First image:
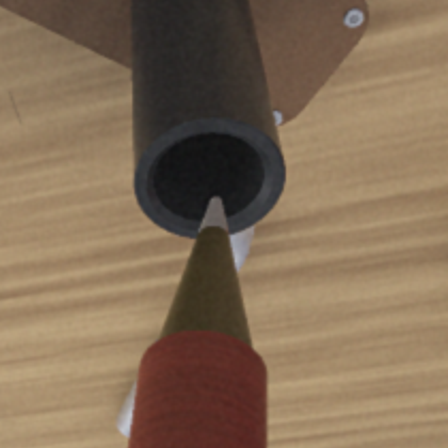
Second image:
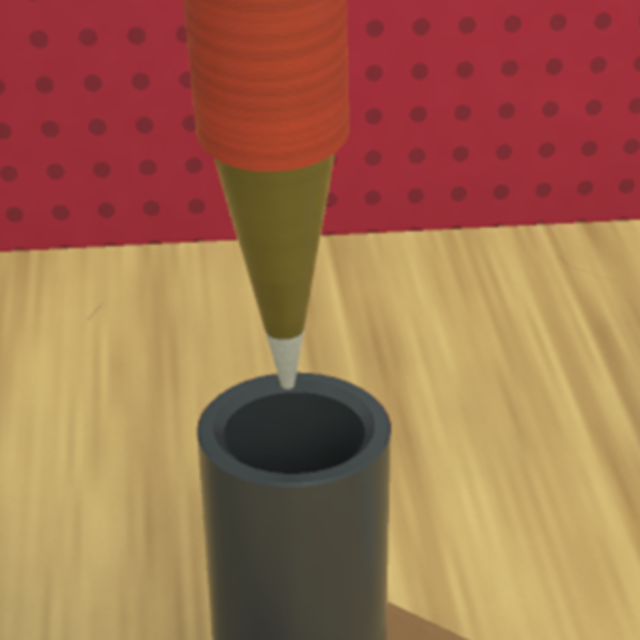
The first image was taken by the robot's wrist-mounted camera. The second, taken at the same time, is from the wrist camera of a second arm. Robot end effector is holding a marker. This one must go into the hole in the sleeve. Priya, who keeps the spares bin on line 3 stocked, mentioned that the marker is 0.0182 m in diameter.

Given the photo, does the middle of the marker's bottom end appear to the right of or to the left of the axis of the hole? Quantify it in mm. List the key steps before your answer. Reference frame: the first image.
Leading end at (216, 201), hole at (209, 183)
Gap along the axis ≈ 6.3 mm
Pushed straight in, it lands at (213, 179)
Its miss has a component of 4.9 px right
Scale that way ≈ 5.66 px/mm
Offset = 4.9 / 5.66 = 0.9 mm
=> right, 0.9 mm
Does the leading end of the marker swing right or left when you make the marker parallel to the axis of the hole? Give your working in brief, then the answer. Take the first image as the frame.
Leading end at (216, 201)
50 mm back along its center line: (198, 427)
If it were straight, that would be at (243, 430)
The difference has a component of 44.7 px left
At about 7.51 px/mm, that's 44.7 / 7.51 = 6.0 mm
Its back end leans asin(6.0 / 50) = 7° that way, so its leading end points right
=> left
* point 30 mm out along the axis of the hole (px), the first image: (222, 299)
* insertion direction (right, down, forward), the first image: [0.06, -0.70, 0.71]
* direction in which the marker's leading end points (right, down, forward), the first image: [0.18, -0.69, 0.70]
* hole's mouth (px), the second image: (294, 424)
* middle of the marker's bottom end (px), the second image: (287, 384)
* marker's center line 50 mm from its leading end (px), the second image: (268, 56)
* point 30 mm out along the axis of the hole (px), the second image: (289, 234)
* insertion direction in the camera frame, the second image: [-0.03, 0.78, 0.62]
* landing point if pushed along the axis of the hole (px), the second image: (288, 421)
